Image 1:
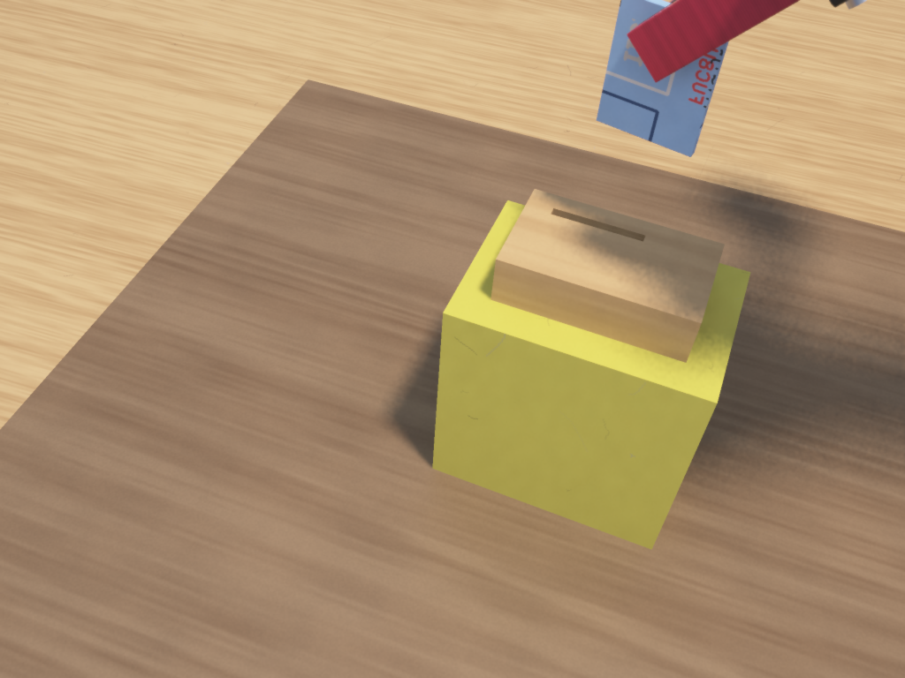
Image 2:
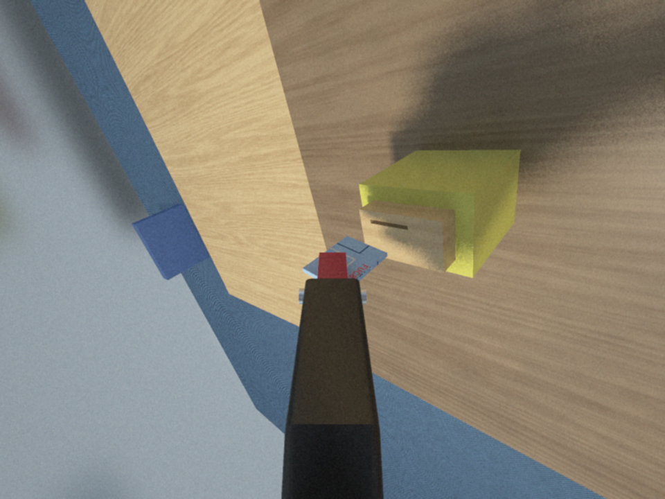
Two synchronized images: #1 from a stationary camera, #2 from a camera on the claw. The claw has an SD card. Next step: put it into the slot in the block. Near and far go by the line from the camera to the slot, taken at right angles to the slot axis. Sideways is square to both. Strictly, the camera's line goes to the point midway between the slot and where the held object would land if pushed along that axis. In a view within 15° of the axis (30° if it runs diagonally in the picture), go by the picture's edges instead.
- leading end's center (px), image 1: (644, 137)
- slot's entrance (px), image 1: (597, 224)
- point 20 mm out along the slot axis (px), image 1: (612, 160)
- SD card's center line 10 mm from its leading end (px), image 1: (653, 99)
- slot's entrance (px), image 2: (388, 224)
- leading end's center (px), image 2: (366, 245)
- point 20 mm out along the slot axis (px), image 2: (366, 241)
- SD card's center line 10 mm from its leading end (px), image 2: (354, 255)
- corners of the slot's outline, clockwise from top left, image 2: (370, 219), (407, 225), (408, 230), (370, 223)
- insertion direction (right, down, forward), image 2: [0.66, -0.48, 0.58]
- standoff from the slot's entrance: 26.8 mm
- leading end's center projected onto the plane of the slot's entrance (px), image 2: (396, 221)
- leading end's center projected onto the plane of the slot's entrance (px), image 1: (621, 224)
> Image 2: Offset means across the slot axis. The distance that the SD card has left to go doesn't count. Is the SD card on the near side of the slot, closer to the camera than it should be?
Yes
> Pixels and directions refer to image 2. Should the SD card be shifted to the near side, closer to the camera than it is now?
No
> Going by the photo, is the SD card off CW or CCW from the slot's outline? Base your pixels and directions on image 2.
It's off 10° CW.
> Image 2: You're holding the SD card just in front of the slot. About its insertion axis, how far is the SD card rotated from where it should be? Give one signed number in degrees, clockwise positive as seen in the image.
+10°
